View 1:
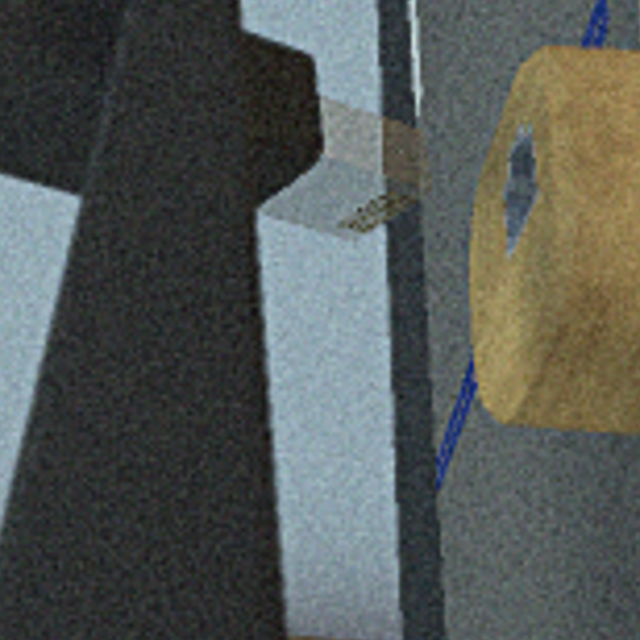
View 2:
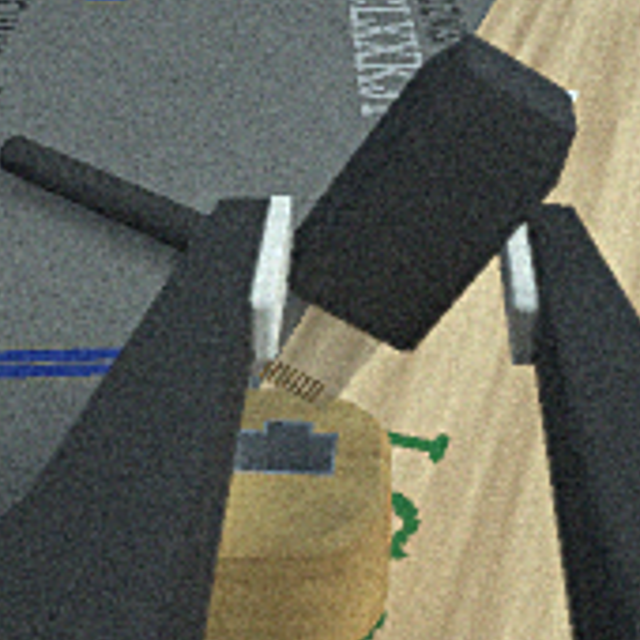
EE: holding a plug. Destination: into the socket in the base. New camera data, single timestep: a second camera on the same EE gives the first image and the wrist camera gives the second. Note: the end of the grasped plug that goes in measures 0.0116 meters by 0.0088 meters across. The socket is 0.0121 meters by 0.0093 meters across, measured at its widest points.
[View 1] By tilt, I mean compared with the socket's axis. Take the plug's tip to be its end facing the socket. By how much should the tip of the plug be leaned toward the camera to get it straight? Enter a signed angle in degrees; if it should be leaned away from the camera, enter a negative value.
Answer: 31°

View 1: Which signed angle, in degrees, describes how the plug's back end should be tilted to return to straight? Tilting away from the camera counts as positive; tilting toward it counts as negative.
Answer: +31°

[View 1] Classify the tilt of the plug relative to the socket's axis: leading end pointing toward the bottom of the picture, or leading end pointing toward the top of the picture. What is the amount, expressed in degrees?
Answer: 12° down

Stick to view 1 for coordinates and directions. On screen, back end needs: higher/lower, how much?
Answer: Lower, 12°

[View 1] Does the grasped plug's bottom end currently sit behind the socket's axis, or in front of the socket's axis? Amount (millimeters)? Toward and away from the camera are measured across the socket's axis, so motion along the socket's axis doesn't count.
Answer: 0.7 mm in front

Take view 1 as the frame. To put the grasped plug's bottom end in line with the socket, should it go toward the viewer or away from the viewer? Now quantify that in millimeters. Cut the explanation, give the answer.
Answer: 0.7 mm away

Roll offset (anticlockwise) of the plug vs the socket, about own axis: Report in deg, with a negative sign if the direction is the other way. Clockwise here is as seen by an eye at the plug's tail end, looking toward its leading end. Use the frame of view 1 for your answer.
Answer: 1
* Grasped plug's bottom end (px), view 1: (390, 188)
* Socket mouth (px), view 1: (520, 193)
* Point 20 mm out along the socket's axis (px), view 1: (312, 180)
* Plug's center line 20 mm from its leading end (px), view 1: (220, 133)
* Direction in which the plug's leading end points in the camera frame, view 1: [0.86, 0.28, 0.42]
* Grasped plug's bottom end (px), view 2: (285, 373)
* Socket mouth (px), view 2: (284, 452)
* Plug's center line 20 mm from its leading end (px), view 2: (373, 265)
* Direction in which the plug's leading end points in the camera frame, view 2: [-0.54, 0.74, 0.40]
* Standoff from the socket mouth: 12.5 mm
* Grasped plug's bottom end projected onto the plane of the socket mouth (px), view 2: (287, 455)
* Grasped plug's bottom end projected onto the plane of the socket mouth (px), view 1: (521, 196)
